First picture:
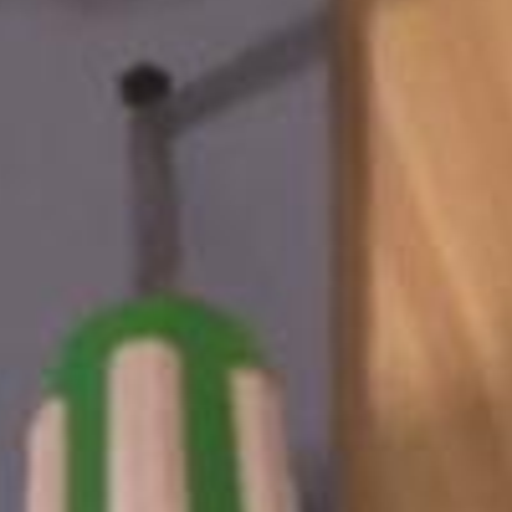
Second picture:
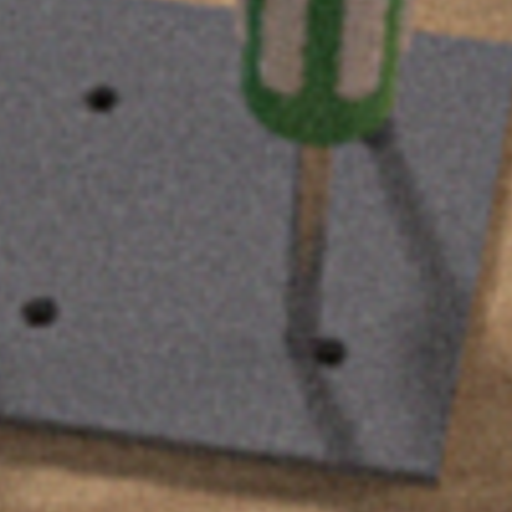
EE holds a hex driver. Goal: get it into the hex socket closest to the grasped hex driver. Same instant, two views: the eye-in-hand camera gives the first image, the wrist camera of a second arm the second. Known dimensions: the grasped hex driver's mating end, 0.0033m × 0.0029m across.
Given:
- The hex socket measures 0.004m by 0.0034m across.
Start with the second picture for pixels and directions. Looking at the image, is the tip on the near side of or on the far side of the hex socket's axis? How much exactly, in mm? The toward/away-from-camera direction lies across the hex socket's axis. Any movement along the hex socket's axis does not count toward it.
far side, 0.5 mm

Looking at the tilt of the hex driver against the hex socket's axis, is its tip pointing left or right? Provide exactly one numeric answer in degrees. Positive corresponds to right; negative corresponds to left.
-3

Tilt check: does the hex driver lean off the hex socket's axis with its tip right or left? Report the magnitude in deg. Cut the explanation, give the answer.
left, 3 degrees

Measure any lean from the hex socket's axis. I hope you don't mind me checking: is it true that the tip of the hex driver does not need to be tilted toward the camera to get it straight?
No

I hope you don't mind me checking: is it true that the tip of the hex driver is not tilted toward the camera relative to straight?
Yes

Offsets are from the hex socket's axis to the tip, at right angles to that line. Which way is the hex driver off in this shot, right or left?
It's off to the left.

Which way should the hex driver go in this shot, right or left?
It should go right.
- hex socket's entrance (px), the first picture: (146, 90)
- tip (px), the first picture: (148, 129)
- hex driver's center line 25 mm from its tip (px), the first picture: (155, 287)
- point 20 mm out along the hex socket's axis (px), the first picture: (131, 231)
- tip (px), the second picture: (299, 346)
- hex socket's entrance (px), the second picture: (328, 352)
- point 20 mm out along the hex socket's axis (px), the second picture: (326, 214)
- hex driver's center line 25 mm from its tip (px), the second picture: (311, 189)
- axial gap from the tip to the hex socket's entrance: 0.3 mm
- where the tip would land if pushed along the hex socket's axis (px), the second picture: (299, 348)
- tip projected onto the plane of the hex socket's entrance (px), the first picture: (148, 127)

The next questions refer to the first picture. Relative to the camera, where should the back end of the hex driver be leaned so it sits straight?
Away from the camera

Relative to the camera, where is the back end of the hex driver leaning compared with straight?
Toward the camera
